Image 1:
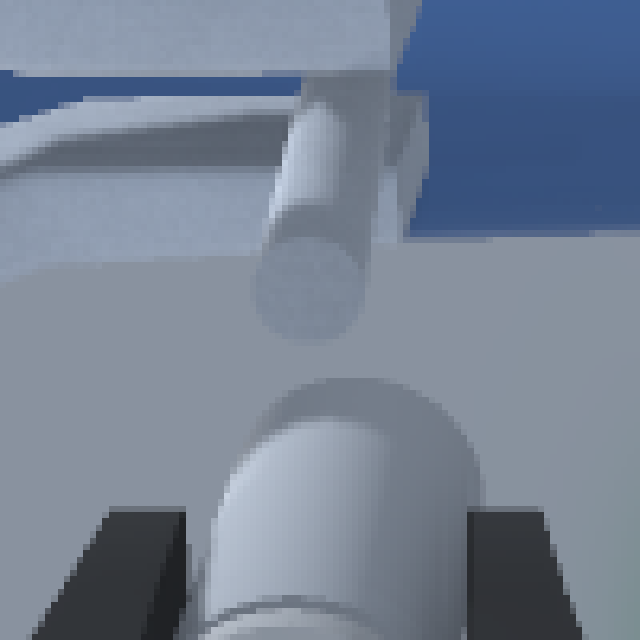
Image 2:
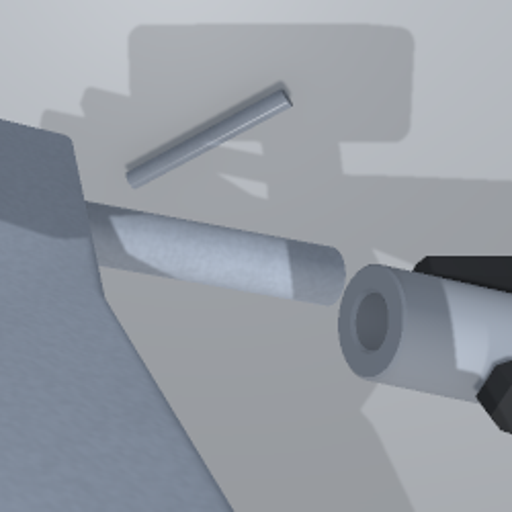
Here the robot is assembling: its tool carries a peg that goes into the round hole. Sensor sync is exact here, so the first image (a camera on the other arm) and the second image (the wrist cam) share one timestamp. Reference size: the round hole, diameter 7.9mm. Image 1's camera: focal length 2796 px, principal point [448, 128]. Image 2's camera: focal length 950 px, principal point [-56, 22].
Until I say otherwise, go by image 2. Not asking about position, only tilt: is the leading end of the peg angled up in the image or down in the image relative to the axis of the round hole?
up

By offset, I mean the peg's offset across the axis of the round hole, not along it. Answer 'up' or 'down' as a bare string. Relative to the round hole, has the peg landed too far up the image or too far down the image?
up

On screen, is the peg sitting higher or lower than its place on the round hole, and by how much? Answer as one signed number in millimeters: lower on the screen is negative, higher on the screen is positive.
+4.7 mm

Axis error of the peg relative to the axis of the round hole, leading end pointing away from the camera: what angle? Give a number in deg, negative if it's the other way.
2

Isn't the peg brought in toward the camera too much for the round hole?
Yes

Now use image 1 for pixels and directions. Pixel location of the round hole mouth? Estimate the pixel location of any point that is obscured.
[359, 489]

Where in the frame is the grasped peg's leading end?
[308, 291]

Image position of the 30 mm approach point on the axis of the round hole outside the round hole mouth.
[400, 319]

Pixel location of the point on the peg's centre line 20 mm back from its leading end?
[326, 196]

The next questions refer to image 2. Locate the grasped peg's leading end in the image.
[328, 275]

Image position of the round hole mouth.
[368, 320]

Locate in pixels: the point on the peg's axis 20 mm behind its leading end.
[186, 250]

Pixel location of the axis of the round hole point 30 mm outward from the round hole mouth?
[168, 277]

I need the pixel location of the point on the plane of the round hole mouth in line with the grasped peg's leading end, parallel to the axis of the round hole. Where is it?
[412, 294]

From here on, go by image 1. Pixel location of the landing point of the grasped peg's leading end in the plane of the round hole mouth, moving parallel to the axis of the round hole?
[285, 359]

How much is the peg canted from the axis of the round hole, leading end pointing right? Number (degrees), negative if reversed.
3

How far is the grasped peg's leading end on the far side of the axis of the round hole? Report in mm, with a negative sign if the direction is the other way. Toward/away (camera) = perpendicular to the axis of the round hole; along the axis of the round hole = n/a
-7.3

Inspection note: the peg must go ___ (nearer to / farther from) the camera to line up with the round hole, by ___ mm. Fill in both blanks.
Farther from, 7.3 mm
